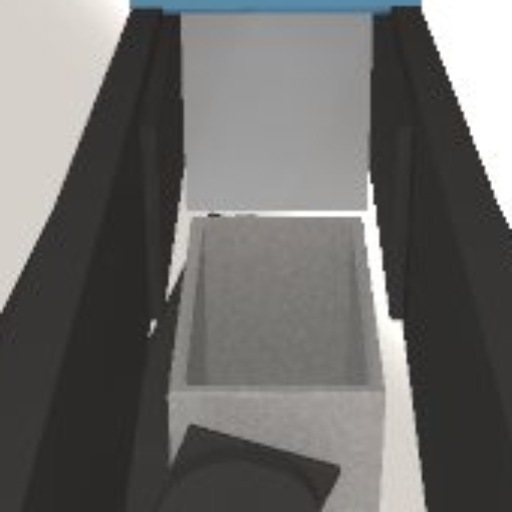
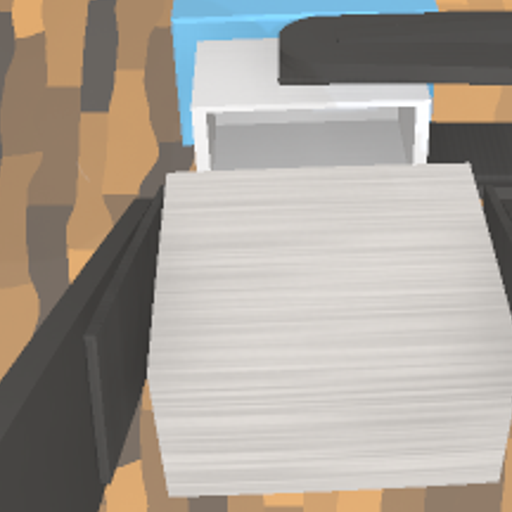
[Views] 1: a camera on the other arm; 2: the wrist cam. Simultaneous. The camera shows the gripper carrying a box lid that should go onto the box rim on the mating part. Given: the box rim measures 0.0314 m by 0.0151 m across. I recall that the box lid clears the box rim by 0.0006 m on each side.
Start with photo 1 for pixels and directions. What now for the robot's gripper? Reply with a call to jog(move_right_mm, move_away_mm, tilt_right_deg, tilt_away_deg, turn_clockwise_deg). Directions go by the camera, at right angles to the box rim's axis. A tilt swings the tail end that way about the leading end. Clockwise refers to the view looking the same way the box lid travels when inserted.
jog(-0.1, 0.1, 0, 0, 0)

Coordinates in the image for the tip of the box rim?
(276, 137)

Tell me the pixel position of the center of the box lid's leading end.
(277, 294)

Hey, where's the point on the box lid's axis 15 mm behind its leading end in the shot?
(276, 419)

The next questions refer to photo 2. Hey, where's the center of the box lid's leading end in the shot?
(319, 229)

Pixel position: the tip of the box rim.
(311, 150)

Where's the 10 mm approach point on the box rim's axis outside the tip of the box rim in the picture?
(315, 195)

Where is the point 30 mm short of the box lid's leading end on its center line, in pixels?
(334, 415)

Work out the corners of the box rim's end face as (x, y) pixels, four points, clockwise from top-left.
(191, 107), (431, 100), (424, 191), (199, 199)

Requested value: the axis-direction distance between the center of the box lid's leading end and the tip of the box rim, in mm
17 mm

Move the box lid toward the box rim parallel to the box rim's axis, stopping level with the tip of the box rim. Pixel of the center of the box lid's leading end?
(312, 150)

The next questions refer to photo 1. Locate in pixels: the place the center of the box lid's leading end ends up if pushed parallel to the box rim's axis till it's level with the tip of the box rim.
(277, 138)
